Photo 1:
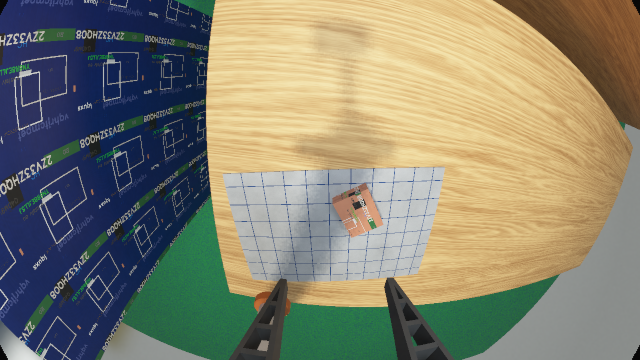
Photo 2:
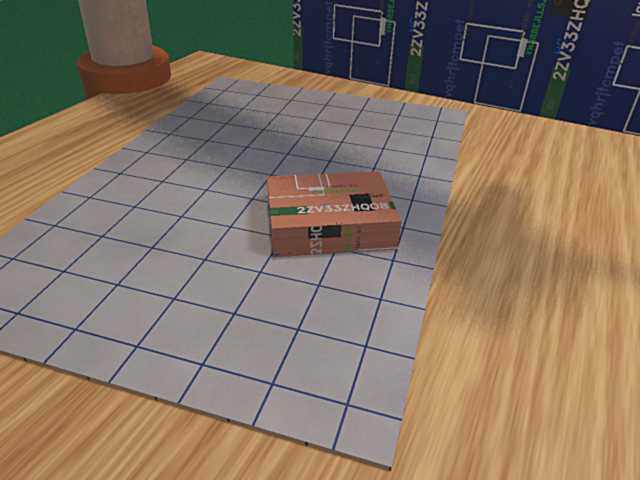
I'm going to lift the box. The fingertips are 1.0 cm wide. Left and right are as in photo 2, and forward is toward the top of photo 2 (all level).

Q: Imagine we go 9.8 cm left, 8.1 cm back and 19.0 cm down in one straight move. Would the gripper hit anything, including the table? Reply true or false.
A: false
